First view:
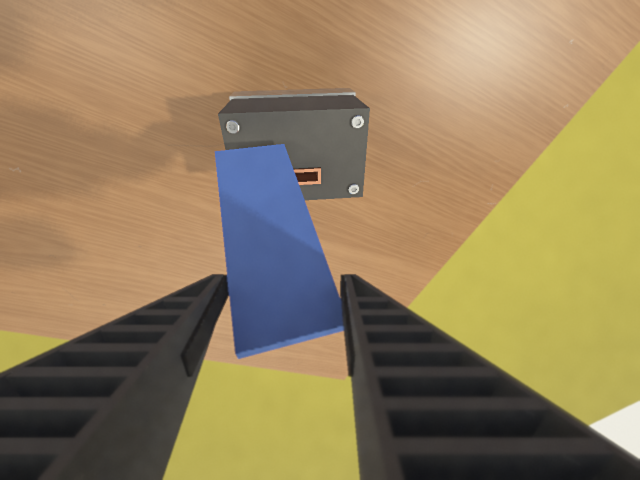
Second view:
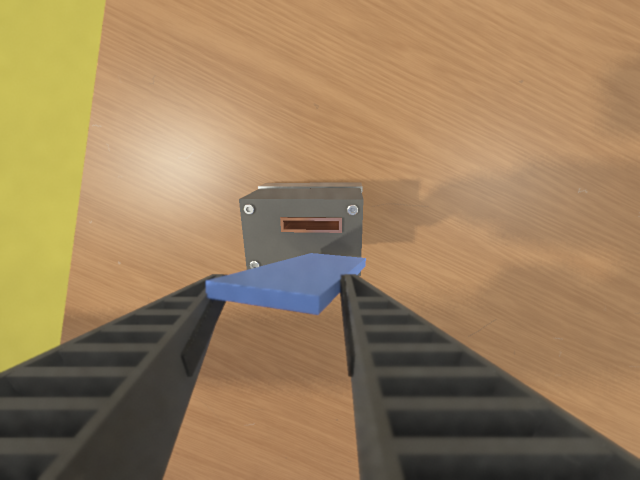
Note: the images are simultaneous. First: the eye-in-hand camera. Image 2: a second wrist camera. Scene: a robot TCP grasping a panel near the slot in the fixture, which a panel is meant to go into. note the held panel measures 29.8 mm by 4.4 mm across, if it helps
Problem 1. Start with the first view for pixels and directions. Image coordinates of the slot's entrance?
(287, 177)

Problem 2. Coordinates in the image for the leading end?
(250, 151)

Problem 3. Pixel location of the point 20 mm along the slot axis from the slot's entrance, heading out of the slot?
(287, 195)

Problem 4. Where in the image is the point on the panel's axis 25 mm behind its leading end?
(259, 188)

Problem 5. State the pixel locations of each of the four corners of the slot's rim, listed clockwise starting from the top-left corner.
(256, 174), (317, 171), (318, 181), (257, 184)

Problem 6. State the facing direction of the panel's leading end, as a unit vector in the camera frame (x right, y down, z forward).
[-0.28, -0.76, 0.59]

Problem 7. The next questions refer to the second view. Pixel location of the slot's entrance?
(310, 225)

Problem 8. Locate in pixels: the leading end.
(337, 259)

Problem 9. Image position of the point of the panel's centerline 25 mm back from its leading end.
(325, 265)

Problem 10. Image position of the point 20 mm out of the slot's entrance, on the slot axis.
(305, 236)

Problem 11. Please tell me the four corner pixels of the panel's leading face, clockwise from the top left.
(311, 253), (366, 258), (365, 266), (310, 260)

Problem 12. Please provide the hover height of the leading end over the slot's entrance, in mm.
8

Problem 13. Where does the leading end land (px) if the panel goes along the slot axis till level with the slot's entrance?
(338, 254)

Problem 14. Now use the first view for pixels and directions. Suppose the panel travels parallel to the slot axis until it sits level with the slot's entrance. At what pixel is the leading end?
(252, 146)

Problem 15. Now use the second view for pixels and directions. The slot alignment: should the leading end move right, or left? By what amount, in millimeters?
18 mm left

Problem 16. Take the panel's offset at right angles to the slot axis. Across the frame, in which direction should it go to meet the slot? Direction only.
left

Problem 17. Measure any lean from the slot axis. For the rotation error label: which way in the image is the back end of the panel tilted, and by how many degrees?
Left, 14°

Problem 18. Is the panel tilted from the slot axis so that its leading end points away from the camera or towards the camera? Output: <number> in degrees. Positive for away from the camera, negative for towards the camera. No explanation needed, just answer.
14

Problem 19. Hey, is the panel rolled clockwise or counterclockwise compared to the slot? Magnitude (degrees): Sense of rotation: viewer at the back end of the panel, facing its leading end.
1 deg clockwise

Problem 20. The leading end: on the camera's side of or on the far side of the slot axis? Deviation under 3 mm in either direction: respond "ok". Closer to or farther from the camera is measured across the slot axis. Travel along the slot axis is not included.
Far side

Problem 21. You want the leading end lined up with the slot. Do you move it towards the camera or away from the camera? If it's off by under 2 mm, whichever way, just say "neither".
Towards

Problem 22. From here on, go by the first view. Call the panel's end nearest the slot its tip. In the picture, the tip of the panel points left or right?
left

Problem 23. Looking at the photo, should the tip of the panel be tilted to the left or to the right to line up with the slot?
To the right.

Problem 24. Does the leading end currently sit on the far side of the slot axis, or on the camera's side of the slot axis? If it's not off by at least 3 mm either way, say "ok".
Camera's side

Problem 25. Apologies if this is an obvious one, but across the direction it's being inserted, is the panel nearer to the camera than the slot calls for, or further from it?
nearer
